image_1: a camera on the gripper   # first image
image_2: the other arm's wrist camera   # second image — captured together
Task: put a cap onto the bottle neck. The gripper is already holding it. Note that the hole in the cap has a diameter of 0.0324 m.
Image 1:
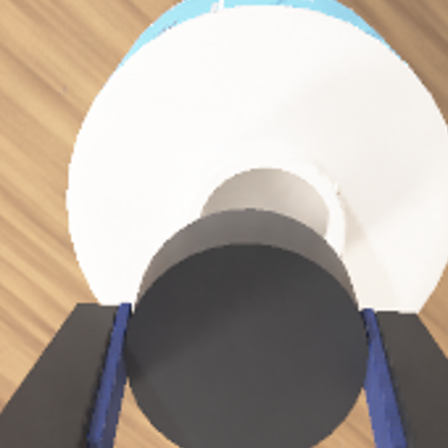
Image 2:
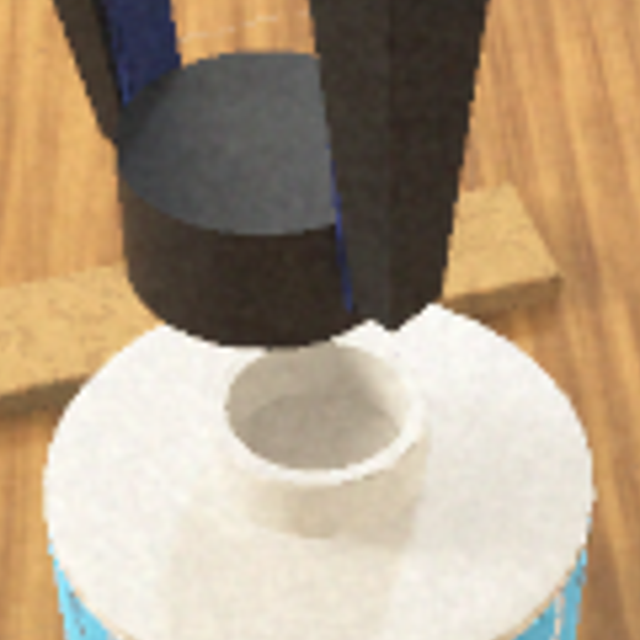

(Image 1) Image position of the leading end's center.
(246, 314)
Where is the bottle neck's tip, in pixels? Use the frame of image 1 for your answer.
(265, 234)
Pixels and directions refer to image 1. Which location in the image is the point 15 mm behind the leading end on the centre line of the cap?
(246, 351)
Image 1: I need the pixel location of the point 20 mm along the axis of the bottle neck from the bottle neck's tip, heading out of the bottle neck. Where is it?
(267, 271)
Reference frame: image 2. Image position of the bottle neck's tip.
(317, 404)
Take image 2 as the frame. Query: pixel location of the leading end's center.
(266, 256)
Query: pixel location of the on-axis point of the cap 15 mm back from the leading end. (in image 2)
(264, 158)
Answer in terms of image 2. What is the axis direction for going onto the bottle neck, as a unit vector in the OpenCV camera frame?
[0.01, 0.60, 0.80]
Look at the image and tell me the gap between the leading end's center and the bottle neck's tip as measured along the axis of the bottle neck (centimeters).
2.72 cm
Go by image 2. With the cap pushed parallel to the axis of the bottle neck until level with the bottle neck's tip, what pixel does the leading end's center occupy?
(273, 409)
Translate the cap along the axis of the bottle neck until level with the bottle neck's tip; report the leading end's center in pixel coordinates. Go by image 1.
(245, 258)
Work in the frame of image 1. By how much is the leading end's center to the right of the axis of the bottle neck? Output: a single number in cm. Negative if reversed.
-0.39
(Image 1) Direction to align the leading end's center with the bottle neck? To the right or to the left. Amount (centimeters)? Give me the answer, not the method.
Right, 0.39 cm
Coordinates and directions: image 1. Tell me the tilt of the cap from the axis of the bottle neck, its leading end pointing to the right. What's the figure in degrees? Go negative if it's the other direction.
0
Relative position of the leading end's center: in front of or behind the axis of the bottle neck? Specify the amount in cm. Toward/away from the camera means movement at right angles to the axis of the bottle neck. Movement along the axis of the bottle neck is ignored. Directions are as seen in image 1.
Behind, 0.47 cm
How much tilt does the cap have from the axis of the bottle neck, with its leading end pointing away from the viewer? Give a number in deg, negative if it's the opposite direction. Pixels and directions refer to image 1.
1
